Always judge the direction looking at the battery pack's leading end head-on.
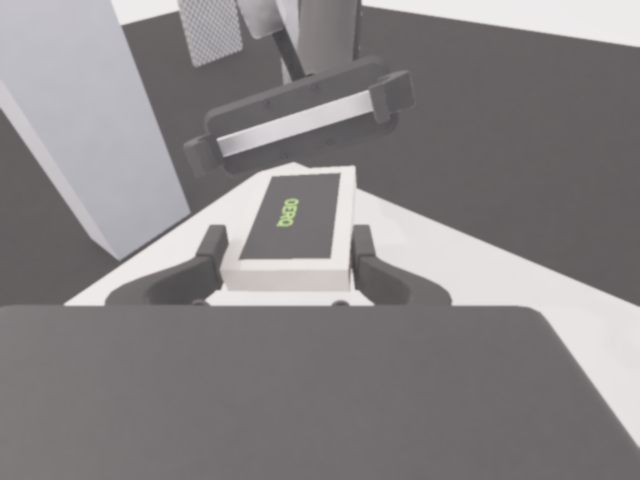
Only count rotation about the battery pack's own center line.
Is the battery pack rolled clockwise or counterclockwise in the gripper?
clockwise
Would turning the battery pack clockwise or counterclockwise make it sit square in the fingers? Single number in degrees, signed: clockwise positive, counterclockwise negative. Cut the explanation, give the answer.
-7
